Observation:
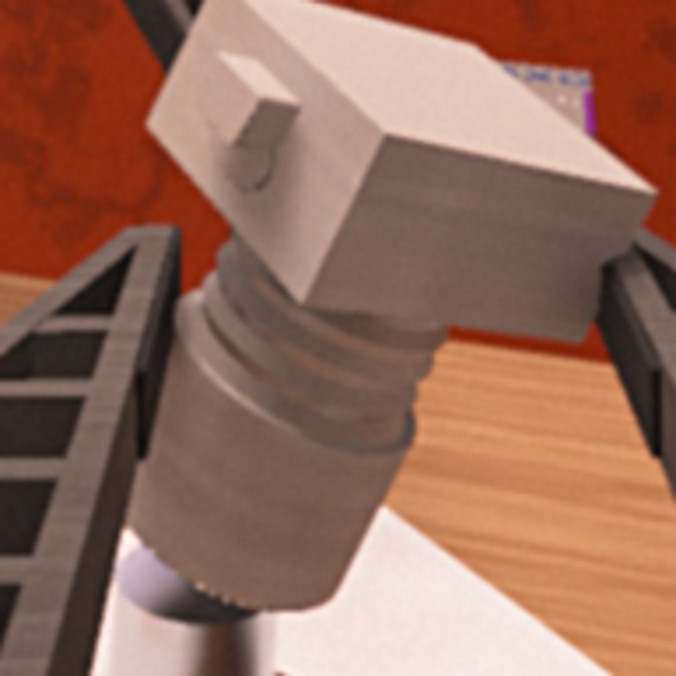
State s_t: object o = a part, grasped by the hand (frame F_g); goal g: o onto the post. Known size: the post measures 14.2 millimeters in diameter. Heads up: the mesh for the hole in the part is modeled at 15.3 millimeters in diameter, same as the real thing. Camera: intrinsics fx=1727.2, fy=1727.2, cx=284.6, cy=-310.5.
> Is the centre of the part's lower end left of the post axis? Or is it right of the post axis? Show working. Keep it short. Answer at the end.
Bottom at (222, 518), post at (198, 577)
Gap along the axis ≈ 4.6 mm
Pushed straight on, it lands at (217, 571)
Its miss has a component of 18.7 px right
Scale that way ≈ 11.77 px/mm
Offset = 18.7 / 11.77 = 1.6 mm
=> Right

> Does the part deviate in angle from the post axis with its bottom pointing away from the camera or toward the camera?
Away

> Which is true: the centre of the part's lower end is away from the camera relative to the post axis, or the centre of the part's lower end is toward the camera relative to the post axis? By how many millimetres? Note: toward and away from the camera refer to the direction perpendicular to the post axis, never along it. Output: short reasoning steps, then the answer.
Bottom at (222, 518), post at (198, 577)
Gap along the axis ≈ 4.6 mm
Pushed straight on, it lands at (217, 571)
Its miss has a component of 7.8 px away from the camera
Scale that way ≈ 6.38 px/mm
Offset = 7.8 / 6.38 = 1.2 mm
=> Away, 1.2 mm

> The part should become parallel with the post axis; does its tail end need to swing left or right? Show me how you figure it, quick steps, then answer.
Bottom at (222, 518)
30 mm back along its center line: (373, 209)
If it were straight, that would be at (249, 170)
The difference has a component of 126.3 px right
At about 11.85 px/mm, that's 126.3 / 11.85 = 10.7 mm
Its tail end leans asin(10.7 / 30) = 21° that way, so its bottom points left
=> Left
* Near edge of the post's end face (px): (194, 625)
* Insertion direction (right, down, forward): [-0.08, 1.00, 0.03]
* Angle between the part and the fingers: 87°
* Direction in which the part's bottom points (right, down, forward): [-0.43, 0.90, 0.07]
